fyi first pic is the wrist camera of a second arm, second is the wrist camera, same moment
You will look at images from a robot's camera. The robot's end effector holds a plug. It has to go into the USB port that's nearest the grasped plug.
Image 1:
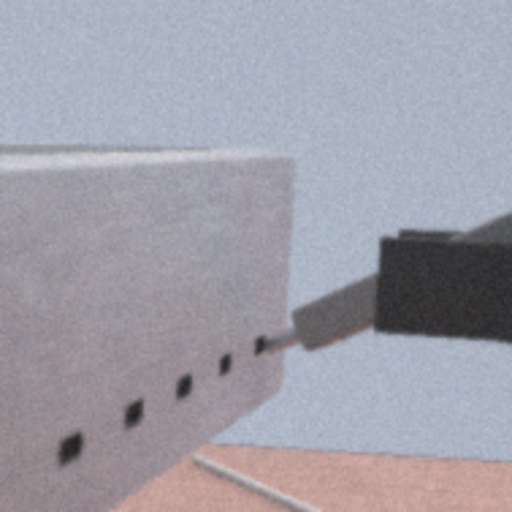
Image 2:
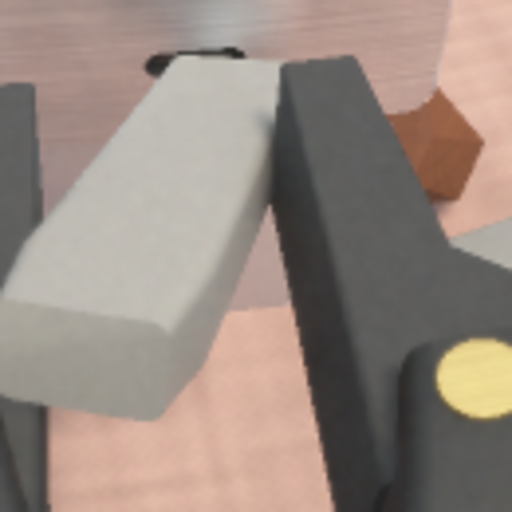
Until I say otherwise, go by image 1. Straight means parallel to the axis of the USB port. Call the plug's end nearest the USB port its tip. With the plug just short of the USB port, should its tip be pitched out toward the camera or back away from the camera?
Out toward the camera
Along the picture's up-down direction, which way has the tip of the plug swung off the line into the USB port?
Downward
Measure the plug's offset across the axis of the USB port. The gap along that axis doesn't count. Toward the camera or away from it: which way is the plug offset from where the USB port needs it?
Away
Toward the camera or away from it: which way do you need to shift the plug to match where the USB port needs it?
Toward
